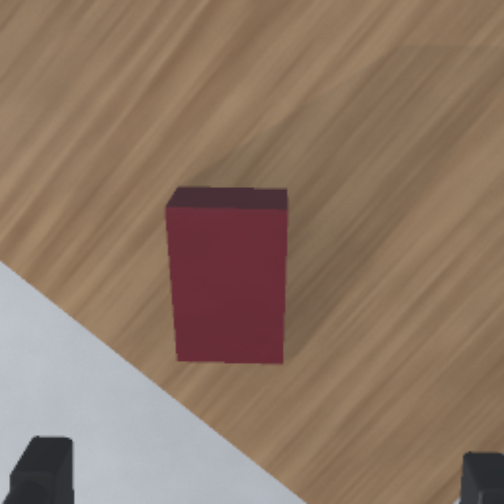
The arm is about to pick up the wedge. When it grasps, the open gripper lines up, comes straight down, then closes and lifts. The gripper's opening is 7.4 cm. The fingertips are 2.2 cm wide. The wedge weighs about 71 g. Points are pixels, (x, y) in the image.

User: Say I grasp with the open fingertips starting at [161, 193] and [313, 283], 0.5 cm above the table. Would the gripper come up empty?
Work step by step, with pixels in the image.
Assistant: Way in: clear.
The fingers overlap it by 3.6 cm from their tips.
Width at the pads: 6.1 cm
Once gripped, the pads press on it about 10° from head-on.
Weight: about 71 g
Center of mass: [229, 259], 1.1 cm horizontally from the middle of where it's gripped
The pads can hold that.
Answer: No
